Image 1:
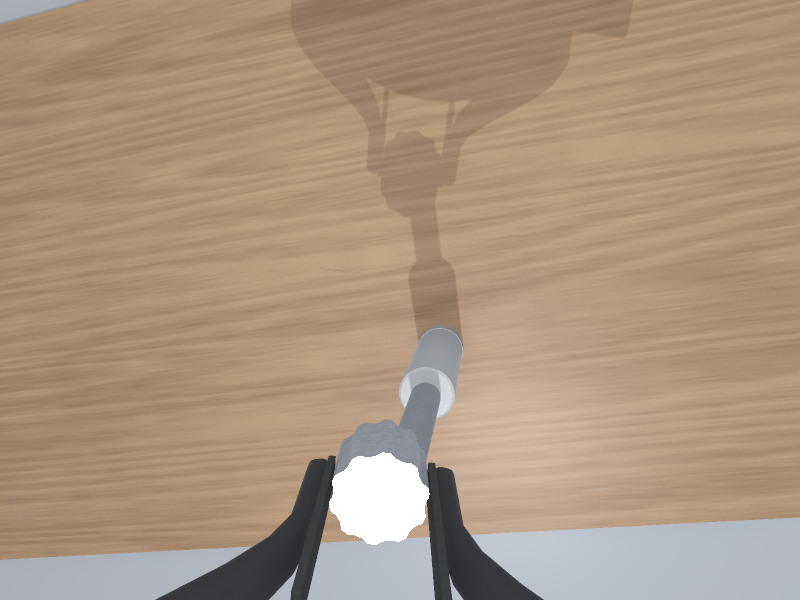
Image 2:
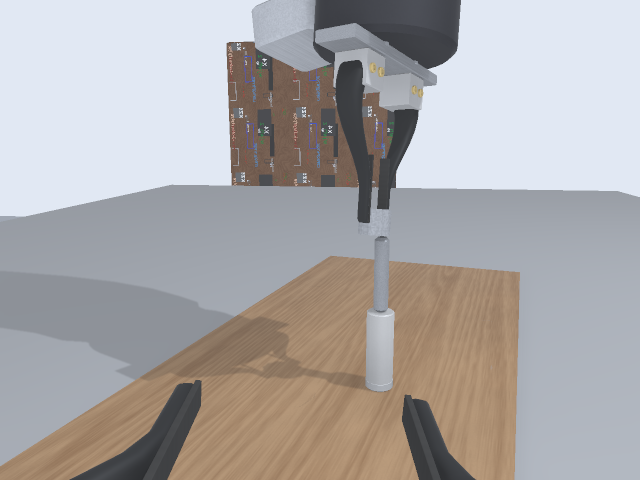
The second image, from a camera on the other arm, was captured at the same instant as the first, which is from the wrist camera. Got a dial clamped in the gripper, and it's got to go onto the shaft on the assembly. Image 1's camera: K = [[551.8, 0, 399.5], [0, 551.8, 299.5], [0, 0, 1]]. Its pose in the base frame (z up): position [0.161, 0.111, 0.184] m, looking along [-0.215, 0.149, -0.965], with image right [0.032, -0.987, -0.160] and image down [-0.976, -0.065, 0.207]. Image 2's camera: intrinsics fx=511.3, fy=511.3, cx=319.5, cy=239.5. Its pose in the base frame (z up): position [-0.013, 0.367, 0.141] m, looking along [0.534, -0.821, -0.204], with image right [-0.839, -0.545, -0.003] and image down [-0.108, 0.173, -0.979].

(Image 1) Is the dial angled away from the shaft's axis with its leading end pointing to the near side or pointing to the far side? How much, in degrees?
4° to the far side
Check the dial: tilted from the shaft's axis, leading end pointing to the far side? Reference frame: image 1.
Yes
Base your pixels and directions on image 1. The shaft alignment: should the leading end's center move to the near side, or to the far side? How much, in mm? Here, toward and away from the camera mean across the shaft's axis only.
2.0 mm to the far side
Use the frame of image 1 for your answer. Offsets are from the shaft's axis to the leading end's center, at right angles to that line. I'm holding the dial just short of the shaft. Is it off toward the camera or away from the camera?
It's off toward the camera.
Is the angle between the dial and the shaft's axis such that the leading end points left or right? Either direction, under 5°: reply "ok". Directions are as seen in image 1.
Left
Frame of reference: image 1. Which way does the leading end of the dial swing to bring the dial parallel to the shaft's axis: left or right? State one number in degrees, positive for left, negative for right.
-8
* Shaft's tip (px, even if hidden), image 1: (402, 473)
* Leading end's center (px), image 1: (382, 460)
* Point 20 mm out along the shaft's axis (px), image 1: (382, 537)
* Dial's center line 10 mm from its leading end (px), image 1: (380, 487)
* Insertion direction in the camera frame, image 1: [0.16, -0.21, 0.97]
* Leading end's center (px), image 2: (373, 234)
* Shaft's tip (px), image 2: (382, 237)
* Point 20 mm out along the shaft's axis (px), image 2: (383, 199)
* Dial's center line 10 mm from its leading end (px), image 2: (374, 216)
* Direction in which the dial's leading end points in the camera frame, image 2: [-0.06, 1.00, 0.06]
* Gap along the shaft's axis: 1.5 mm
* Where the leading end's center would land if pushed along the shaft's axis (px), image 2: (373, 237)
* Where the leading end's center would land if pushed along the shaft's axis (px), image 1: (383, 457)
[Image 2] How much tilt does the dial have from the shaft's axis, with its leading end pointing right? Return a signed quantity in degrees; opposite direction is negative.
-3
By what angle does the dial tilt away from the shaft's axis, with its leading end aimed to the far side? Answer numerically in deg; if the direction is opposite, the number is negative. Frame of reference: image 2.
-9
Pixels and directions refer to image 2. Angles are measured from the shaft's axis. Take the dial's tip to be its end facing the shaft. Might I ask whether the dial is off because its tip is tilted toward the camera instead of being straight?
Yes
